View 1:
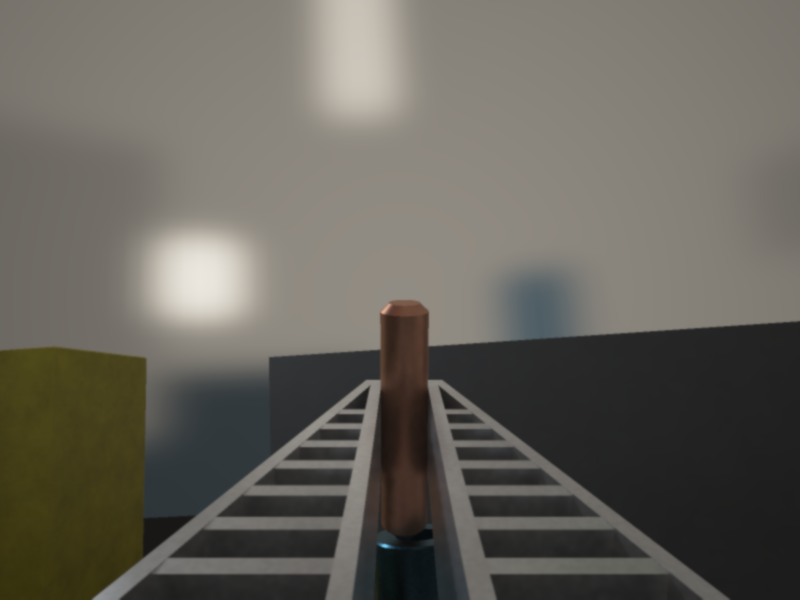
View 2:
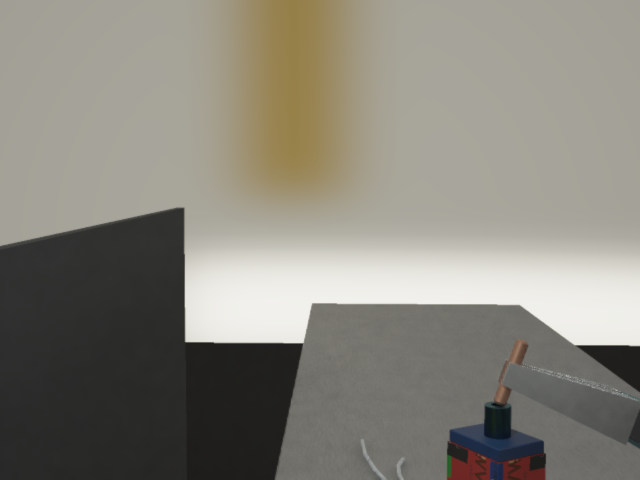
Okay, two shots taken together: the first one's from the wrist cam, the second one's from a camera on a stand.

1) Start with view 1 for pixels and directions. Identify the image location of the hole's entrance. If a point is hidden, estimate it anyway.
x=418, y=534
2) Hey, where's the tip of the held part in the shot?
x=404, y=529
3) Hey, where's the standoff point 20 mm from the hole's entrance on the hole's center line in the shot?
x=412, y=441
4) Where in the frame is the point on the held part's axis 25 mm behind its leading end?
x=404, y=423
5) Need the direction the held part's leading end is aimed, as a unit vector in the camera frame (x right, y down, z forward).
[0.00, 0.98, 0.19]
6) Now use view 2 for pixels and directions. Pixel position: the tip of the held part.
x=499, y=404
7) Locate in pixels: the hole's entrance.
x=498, y=404
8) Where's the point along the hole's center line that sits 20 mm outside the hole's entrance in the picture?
x=498, y=378
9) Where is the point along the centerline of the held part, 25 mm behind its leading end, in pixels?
x=510, y=373
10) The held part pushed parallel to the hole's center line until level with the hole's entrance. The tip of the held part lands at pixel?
x=499, y=405
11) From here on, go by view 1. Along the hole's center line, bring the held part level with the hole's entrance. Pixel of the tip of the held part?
x=404, y=535
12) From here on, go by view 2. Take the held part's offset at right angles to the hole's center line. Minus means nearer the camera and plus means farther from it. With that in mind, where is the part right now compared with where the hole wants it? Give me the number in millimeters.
-3 mm
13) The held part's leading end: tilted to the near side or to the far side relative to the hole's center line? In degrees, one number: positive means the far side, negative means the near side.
-8.9
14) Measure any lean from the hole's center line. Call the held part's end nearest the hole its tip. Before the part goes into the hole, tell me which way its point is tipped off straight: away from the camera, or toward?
Toward
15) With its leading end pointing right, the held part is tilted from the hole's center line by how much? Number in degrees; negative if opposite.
-19.1
